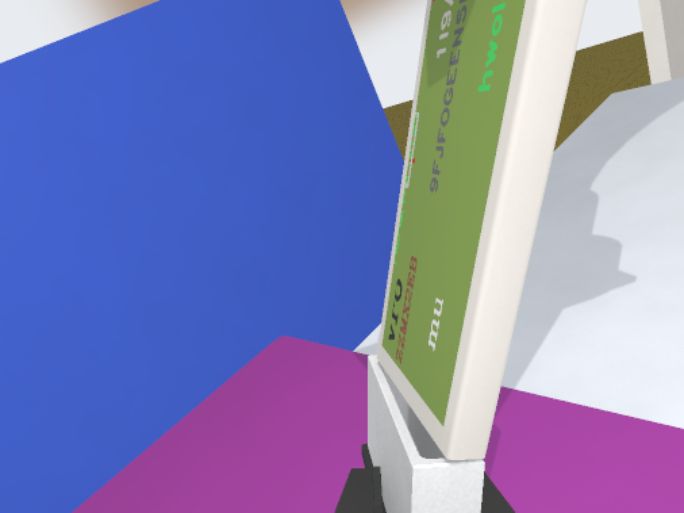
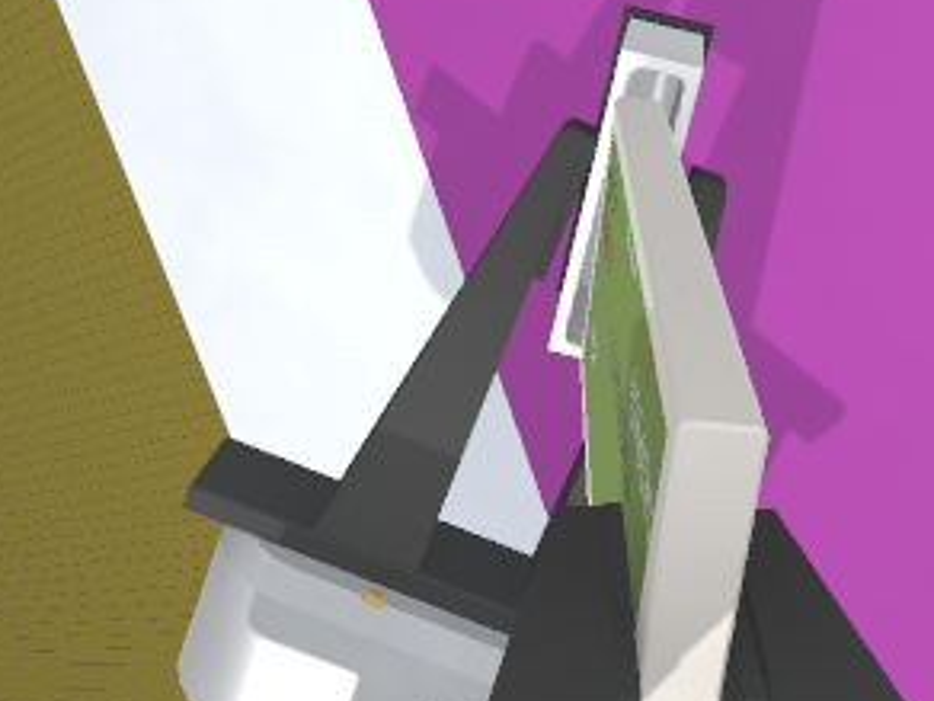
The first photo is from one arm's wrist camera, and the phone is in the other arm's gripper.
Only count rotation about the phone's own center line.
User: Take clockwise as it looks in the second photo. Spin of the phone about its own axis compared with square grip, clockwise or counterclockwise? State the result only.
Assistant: clockwise
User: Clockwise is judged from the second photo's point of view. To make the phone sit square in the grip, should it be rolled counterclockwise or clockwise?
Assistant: counterclockwise
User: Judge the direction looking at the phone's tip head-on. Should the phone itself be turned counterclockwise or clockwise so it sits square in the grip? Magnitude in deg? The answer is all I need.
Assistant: clockwise, 5.3°
